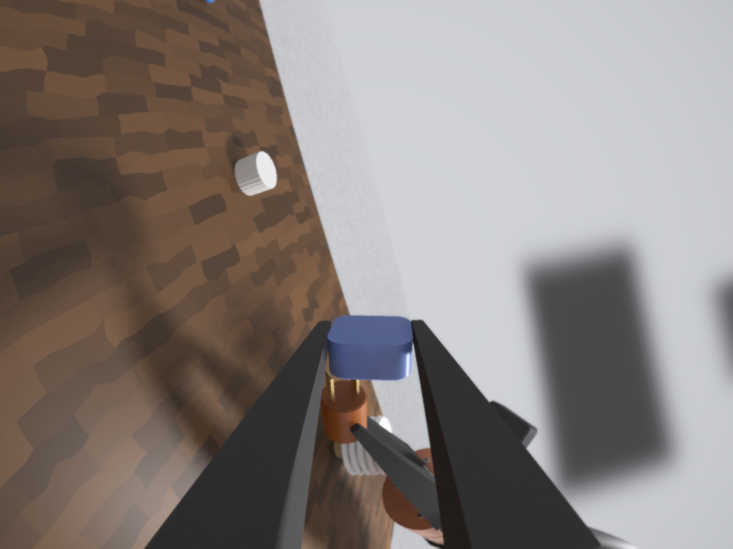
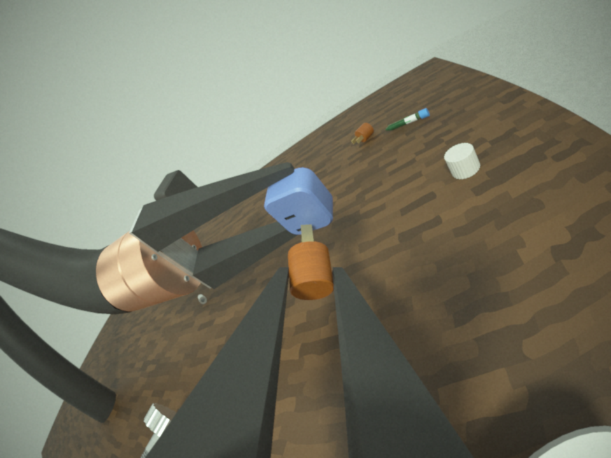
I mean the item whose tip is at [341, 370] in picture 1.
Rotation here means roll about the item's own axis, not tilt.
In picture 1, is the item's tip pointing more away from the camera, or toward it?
toward
